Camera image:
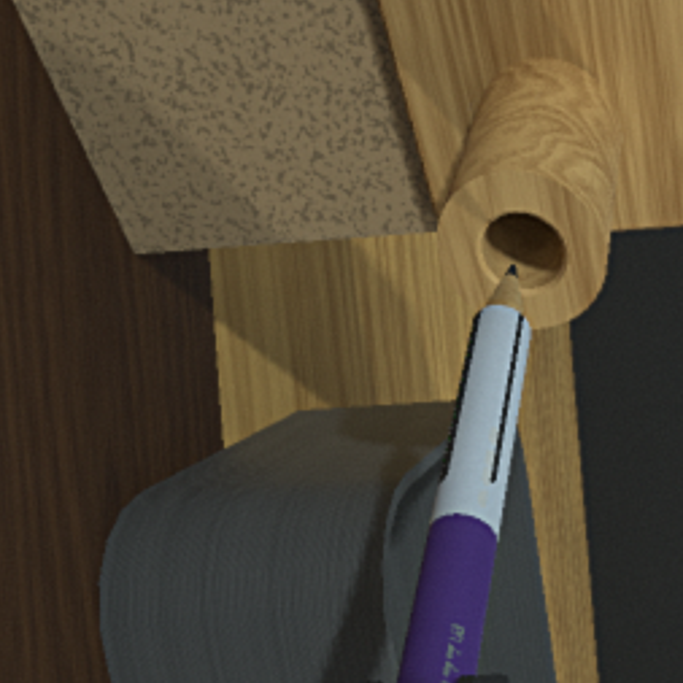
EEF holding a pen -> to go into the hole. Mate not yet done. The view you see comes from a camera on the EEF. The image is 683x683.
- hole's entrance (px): [522, 254]
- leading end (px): [513, 266]
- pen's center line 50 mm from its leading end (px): [465, 522]
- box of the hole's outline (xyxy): [481, 214, 563, 291]
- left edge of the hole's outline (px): [481, 241]
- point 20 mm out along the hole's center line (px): [505, 327]
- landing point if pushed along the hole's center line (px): [516, 253]
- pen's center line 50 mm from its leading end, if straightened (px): [461, 487]

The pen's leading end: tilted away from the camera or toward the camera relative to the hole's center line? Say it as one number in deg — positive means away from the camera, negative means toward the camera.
-6

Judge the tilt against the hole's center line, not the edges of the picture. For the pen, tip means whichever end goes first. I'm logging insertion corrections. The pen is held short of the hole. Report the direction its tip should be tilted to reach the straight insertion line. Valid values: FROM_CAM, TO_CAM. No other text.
FROM_CAM

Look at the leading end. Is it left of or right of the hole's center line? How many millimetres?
left, 1 mm

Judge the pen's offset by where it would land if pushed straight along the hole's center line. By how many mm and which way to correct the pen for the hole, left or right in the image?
1 mm right

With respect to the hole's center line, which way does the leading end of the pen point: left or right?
left

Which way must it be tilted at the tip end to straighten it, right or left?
right
